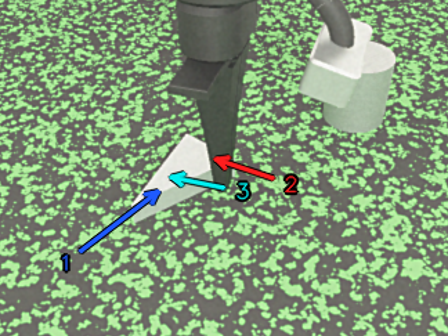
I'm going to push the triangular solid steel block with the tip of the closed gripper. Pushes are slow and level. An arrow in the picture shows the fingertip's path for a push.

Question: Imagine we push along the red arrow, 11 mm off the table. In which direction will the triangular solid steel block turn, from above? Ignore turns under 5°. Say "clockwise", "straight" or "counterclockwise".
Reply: counterclockwise

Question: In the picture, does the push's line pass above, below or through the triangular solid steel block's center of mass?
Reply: Above it

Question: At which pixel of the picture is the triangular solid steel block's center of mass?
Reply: [186, 173]
